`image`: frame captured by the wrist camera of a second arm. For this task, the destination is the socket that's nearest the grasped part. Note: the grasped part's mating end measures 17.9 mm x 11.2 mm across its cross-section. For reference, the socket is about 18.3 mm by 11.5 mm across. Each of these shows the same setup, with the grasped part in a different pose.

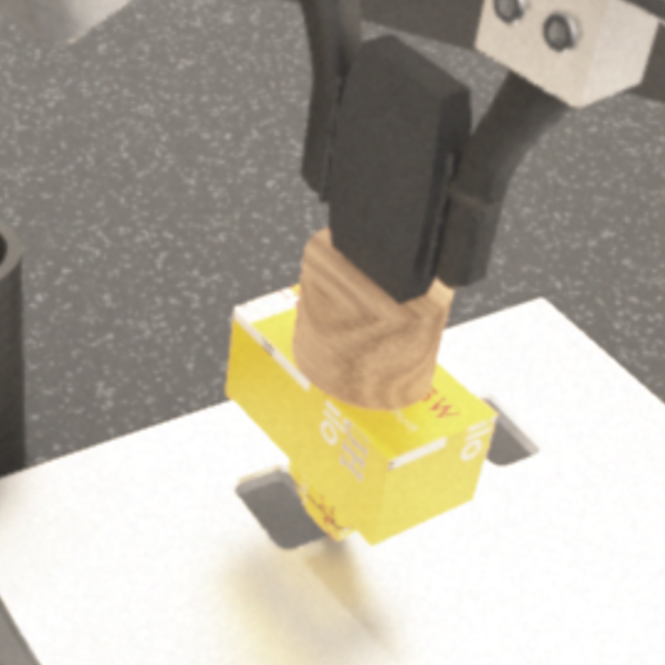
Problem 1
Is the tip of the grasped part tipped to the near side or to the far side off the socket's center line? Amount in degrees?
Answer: 0°
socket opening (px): (283, 505)
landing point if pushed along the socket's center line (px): (330, 529)
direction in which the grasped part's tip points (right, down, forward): [-0.07, 0.73, 0.68]

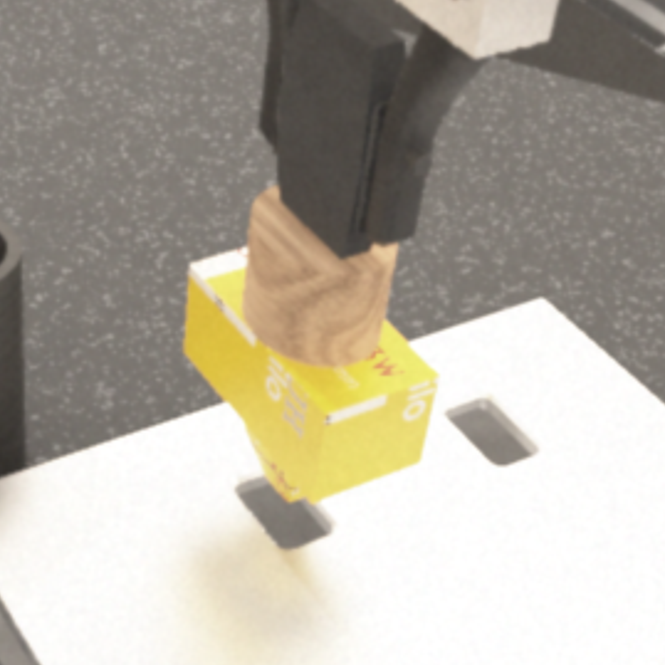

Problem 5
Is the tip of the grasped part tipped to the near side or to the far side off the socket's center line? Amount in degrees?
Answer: 0°
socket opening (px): (283, 505)
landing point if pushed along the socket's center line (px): (284, 506)
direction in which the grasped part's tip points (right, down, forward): [-0.06, 0.73, 0.68]

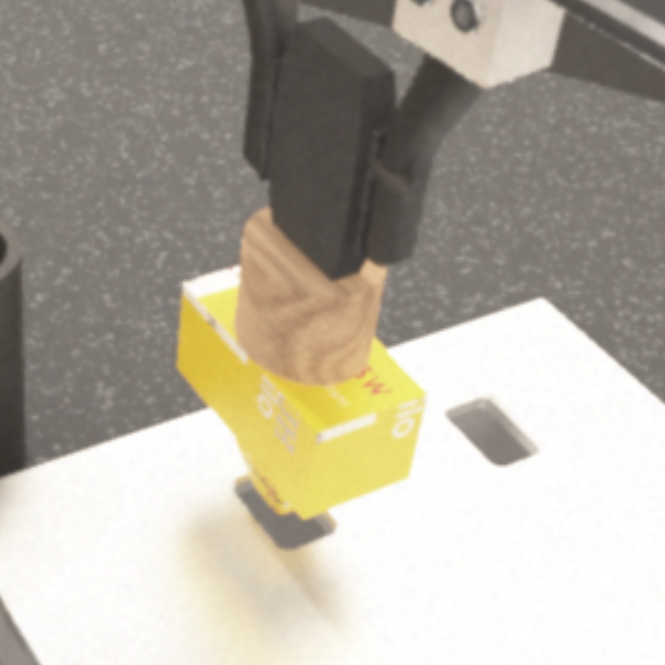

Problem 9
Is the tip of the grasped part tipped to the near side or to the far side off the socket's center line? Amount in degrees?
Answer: 0°
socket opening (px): (283, 505)
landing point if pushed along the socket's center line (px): (278, 498)
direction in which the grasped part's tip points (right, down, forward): [-0.07, 0.73, 0.68]

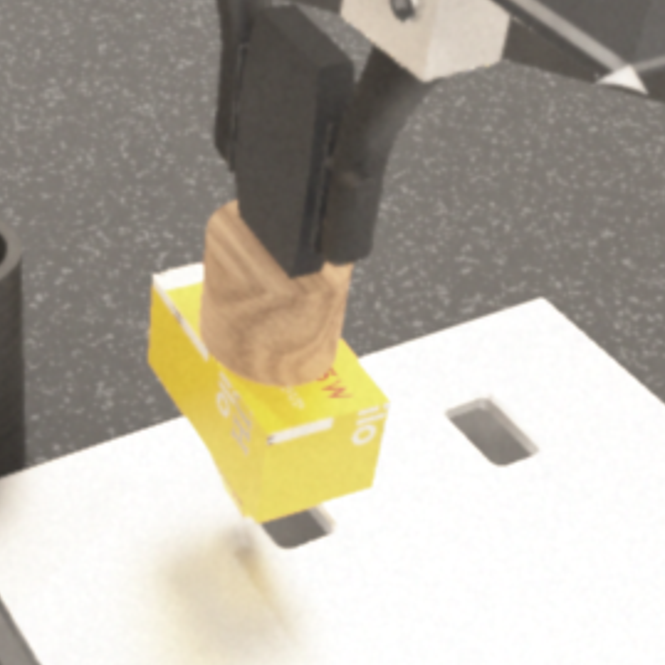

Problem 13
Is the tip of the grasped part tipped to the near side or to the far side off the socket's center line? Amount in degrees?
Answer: 0°
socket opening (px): (283, 505)
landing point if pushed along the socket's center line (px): (244, 519)
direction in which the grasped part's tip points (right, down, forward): [-0.07, 0.73, 0.68]

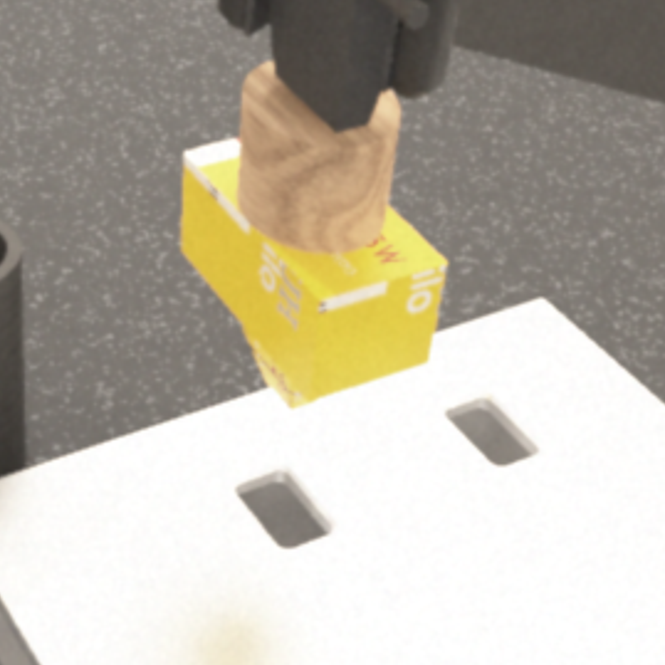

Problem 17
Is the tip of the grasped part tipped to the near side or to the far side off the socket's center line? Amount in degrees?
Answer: far side, 1°
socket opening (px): (283, 505)
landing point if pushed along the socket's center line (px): (274, 508)
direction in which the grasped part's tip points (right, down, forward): [-0.03, 0.73, 0.68]

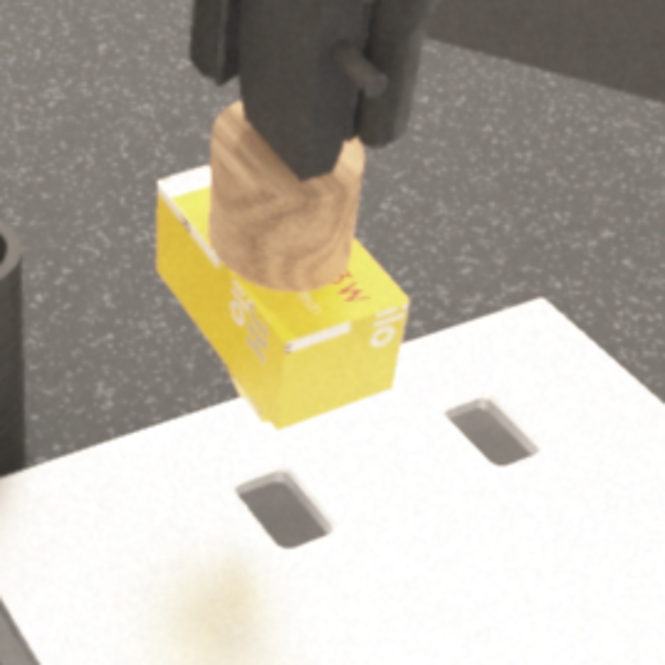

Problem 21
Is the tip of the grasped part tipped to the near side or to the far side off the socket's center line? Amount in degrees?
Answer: far side, 5°
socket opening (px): (283, 505)
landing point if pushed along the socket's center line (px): (253, 485)
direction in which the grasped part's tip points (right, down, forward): [-0.03, 0.68, 0.74]
